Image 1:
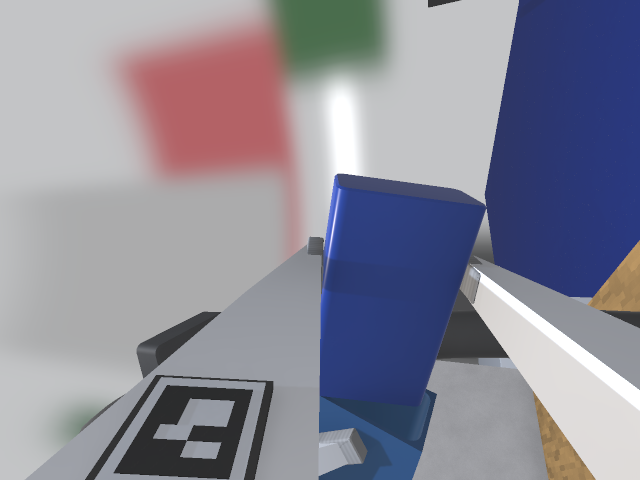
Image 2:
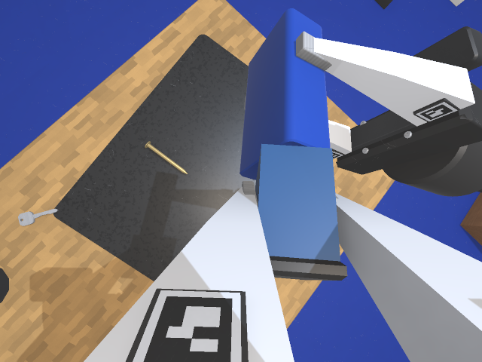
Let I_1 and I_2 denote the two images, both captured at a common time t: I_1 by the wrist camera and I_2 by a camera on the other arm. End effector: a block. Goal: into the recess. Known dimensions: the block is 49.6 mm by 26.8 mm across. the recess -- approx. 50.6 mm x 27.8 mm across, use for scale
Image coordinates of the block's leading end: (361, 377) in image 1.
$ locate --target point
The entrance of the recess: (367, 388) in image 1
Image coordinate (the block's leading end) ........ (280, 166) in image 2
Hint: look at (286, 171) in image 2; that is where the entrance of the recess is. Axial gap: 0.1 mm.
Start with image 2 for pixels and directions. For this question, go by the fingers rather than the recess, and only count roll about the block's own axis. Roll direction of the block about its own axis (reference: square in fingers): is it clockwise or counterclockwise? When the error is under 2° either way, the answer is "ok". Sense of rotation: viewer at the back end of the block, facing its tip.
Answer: ok
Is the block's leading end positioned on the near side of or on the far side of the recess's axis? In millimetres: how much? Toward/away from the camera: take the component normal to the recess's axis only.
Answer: 5.1 mm to the near side
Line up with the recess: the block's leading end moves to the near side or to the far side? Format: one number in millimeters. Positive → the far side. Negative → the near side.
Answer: 5.1
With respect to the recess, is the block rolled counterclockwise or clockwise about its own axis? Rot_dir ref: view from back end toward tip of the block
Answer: Counterclockwise
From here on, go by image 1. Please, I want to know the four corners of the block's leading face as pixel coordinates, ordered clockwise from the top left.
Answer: (309, 352), (407, 363), (421, 407), (307, 394)
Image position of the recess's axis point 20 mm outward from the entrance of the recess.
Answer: (376, 351)
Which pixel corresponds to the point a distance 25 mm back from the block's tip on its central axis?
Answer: (371, 332)
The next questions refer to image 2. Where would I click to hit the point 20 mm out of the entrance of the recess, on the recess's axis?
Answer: (286, 139)
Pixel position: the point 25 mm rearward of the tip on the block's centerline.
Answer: (280, 127)
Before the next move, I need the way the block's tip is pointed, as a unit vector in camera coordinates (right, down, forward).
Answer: [-0.07, 0.92, -0.37]
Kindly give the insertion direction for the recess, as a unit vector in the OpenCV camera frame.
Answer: [-0.07, 0.92, -0.37]
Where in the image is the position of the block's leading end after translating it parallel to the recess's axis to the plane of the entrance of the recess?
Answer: (280, 167)
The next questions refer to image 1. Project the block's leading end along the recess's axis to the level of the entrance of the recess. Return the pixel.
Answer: (361, 377)
